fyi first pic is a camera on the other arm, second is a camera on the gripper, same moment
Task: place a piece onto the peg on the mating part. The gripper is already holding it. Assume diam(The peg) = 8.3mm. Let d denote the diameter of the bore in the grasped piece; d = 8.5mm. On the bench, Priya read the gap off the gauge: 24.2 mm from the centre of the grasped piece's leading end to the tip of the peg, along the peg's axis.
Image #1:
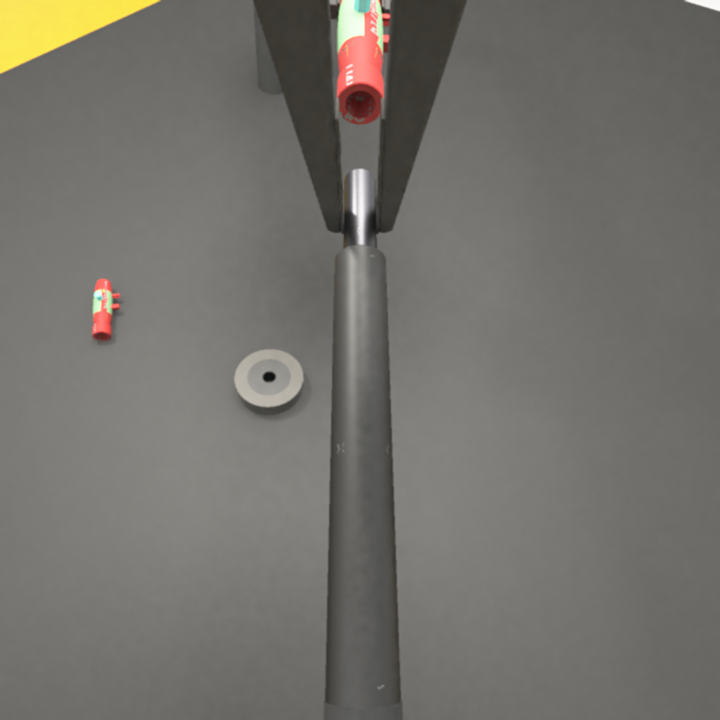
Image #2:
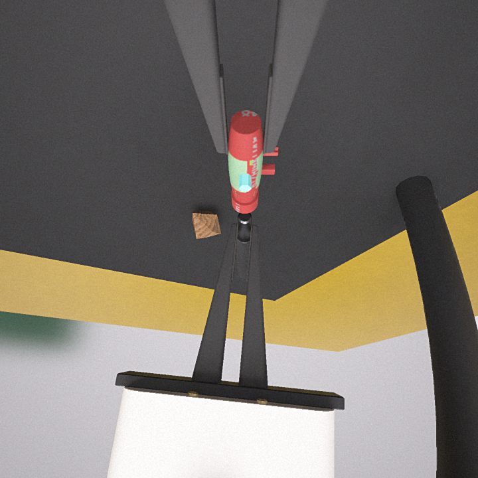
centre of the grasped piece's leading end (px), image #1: [360, 104]
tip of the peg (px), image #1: [359, 178]
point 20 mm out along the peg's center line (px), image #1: [359, 126]
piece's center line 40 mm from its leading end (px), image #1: [360, 20]
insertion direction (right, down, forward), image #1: [0.00, 0.90, -0.43]
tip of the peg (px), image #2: [244, 216]
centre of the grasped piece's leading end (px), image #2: [244, 202]
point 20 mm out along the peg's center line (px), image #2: [244, 199]
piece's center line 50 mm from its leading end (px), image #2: [245, 135]
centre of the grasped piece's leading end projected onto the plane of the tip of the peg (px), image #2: [244, 222]
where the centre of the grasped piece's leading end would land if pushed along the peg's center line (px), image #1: [360, 167]
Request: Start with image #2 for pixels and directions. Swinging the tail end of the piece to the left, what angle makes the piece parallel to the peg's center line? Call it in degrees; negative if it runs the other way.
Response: 0
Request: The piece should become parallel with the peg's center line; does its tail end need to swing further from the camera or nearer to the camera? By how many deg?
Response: 0 degrees
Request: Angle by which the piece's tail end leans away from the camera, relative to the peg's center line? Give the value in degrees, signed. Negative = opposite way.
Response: 0
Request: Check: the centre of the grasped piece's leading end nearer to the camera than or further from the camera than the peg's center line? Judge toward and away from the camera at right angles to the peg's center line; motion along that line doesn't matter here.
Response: nearer
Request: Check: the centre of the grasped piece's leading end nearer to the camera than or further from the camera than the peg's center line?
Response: nearer
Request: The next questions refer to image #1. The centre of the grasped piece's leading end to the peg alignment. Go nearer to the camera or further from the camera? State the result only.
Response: further
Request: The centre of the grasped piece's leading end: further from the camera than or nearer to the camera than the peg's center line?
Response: nearer
